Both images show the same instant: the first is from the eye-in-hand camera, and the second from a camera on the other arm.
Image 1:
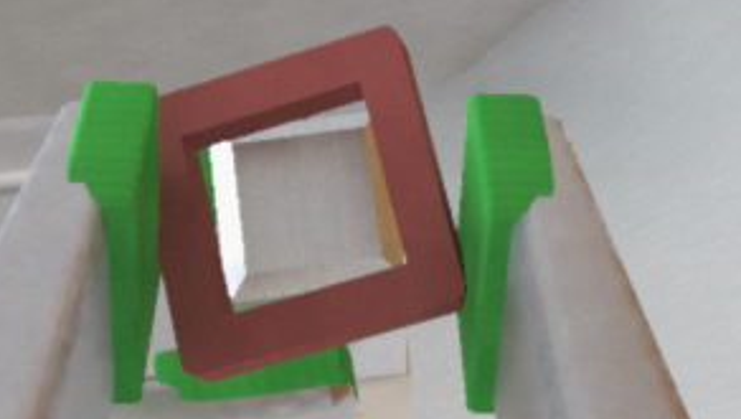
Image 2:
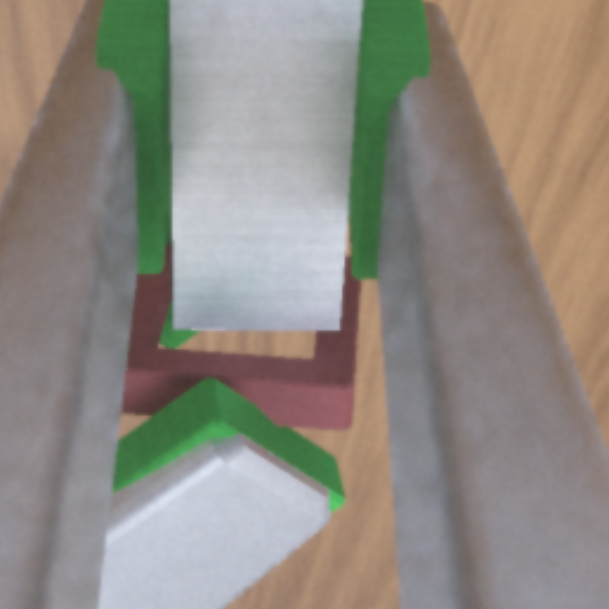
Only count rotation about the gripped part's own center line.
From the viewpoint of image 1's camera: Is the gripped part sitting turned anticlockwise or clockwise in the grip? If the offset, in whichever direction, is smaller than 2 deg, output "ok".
anticlockwise

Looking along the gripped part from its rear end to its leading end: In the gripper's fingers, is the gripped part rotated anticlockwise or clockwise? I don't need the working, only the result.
anticlockwise

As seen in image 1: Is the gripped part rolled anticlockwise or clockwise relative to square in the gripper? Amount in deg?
anticlockwise, 15 deg

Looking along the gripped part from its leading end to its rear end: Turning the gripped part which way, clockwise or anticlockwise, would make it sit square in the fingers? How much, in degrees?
anticlockwise, 15 deg
